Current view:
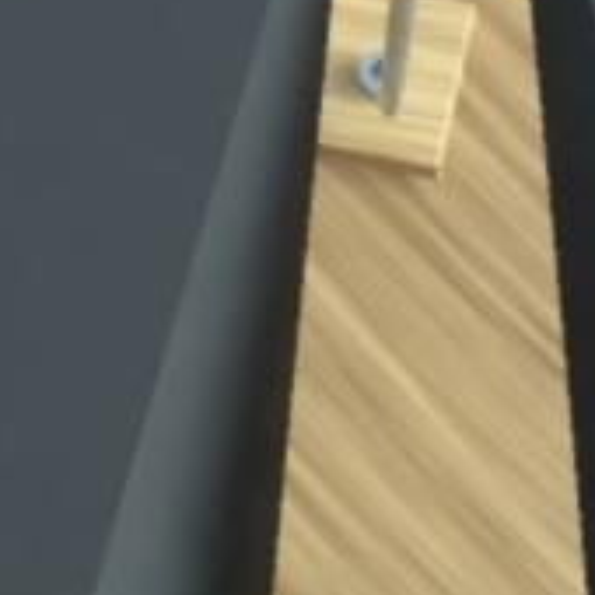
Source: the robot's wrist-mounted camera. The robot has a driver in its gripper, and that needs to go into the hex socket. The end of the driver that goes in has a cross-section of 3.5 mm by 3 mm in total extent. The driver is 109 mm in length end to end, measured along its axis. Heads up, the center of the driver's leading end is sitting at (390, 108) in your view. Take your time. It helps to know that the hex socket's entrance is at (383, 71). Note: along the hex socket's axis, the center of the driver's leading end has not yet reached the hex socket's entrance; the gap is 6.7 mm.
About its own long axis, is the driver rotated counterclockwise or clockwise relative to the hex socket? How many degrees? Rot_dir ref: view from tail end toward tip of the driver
Can't tell exactly from this view: somewhere between 21° clockwise and 18° counterclockwise. I'd look again from closer, or from another side.

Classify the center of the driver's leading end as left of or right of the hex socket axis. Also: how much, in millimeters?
Right, 0.6 mm

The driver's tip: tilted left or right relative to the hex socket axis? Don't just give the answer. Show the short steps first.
Tip at (390, 108)
30 mm back along its center line: (400, 28)
If it were straight, that would be at (383, 24)
The difference has a component of 16.6 px right
At about 8.33 px/mm, that's 16.6 / 8.33 = 2.0 mm
Its tail end leans asin(2.0 / 30) = 4° that way, so its tip points left
So: Left

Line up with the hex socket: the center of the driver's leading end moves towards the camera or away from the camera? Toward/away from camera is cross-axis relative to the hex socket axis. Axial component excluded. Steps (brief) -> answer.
Tip at (390, 108), hex socket at (383, 71)
Gap along the axis ≈ 6.7 mm
Pushed straight in, it lands at (391, 123)
Its miss has a component of 52.6 px towards the camera
Scale that way ≈ 6.17 px/mm
Offset = 52.6 / 6.17 = 8.5 mm
So: Away
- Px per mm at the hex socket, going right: 6.8
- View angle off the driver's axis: 19°
